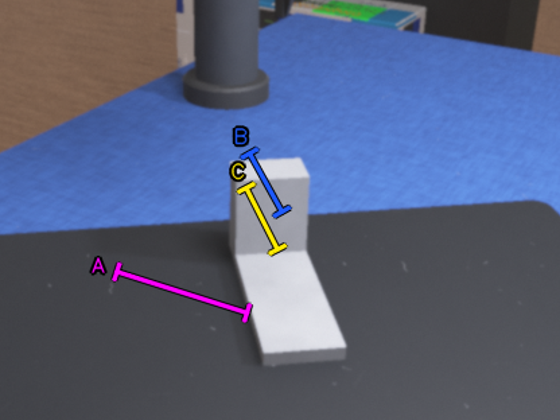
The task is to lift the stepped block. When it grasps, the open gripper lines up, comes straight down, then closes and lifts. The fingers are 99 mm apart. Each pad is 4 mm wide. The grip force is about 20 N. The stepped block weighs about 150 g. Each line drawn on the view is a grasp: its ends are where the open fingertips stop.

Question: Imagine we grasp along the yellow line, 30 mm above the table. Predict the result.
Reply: It's held firmly, and lifts cleanly.
